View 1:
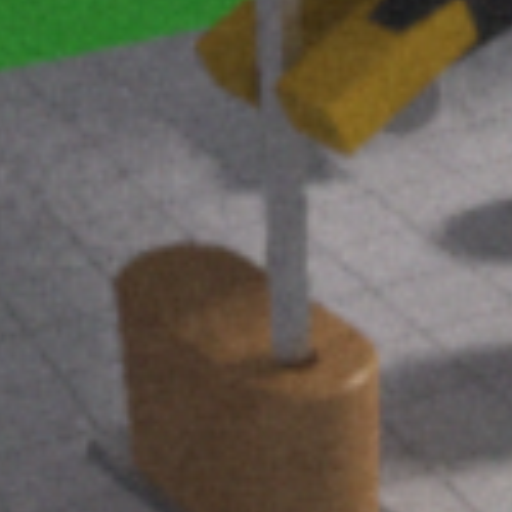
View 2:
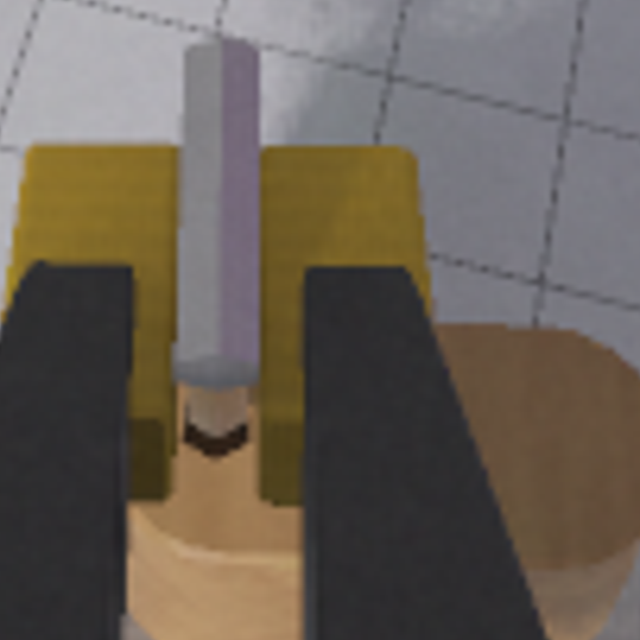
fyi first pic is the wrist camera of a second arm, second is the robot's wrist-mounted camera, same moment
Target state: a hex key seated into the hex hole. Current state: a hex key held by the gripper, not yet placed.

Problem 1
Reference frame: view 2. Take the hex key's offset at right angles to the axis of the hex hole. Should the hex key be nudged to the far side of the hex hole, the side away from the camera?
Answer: No
